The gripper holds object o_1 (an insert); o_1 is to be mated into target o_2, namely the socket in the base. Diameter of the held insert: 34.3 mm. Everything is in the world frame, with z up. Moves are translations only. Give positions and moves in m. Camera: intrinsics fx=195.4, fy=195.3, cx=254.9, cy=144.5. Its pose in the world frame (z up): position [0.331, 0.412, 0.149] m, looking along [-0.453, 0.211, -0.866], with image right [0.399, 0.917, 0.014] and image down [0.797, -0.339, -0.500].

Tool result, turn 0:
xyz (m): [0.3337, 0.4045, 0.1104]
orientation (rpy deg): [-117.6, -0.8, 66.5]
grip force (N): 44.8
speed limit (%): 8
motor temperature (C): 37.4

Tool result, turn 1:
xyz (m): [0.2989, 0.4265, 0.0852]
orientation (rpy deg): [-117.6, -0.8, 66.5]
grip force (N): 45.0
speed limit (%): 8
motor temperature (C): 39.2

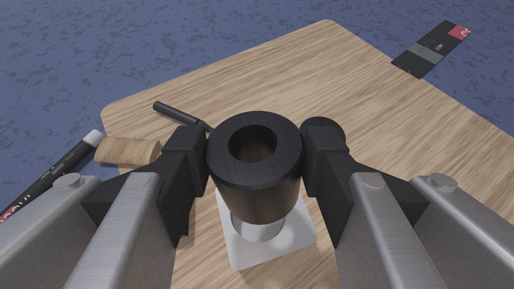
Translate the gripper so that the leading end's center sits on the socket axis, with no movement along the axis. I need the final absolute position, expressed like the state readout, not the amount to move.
[0.3019, 0.4252, 0.0852]
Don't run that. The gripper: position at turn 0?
[0.3337, 0.4045, 0.1104]
